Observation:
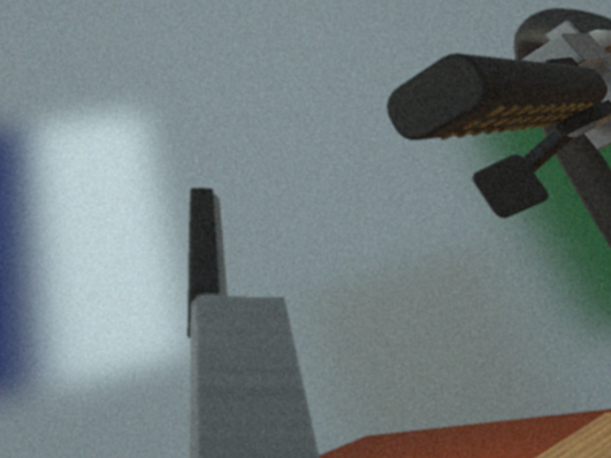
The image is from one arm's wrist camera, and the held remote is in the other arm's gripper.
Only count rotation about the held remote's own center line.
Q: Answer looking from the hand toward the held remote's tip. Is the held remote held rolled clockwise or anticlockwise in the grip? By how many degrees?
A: 3° anticlockwise
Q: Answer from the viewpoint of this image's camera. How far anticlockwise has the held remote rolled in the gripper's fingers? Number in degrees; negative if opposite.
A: -3
